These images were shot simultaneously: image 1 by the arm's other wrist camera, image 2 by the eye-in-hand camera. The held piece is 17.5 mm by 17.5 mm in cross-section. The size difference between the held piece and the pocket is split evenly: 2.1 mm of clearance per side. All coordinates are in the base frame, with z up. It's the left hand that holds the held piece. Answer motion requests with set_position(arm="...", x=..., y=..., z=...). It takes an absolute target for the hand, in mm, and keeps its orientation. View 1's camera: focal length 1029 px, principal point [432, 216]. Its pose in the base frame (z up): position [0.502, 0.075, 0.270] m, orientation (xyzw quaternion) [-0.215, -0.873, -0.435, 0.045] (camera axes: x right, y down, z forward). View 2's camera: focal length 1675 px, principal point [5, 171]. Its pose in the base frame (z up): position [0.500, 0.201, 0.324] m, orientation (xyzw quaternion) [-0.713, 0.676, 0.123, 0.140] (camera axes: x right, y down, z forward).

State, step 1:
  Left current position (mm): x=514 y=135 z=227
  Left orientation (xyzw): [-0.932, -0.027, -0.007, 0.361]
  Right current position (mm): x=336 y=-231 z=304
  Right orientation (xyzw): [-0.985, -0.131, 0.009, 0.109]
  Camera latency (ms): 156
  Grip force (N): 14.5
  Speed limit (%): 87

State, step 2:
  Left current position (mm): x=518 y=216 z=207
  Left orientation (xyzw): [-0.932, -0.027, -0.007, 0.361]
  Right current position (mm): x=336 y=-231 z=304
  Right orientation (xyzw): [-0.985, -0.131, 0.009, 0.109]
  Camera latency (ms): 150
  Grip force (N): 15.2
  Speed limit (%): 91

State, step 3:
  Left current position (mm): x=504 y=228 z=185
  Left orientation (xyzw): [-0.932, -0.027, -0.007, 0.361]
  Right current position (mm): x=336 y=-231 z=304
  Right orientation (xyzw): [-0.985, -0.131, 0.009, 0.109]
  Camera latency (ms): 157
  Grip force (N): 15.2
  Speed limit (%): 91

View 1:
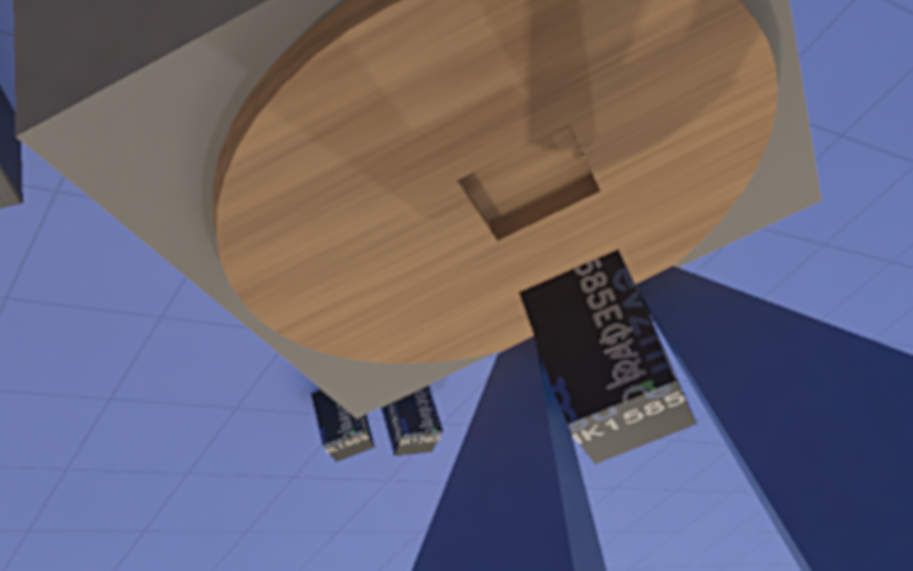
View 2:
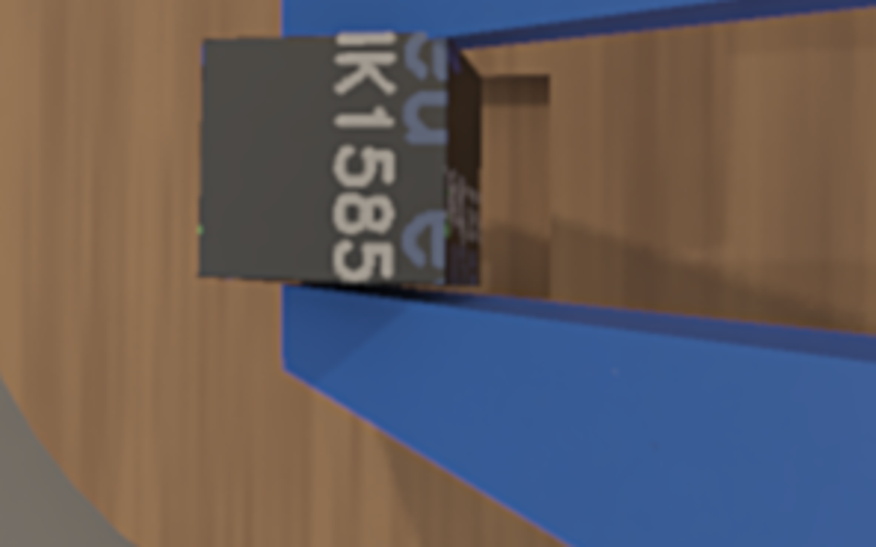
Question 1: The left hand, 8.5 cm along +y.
set_position(arm="left", x=504, y=313, z=185)
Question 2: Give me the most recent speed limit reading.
91%
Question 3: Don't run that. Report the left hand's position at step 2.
x=518 y=216 z=207
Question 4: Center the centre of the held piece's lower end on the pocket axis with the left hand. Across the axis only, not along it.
set_position(arm="left", x=504, y=226, z=185)
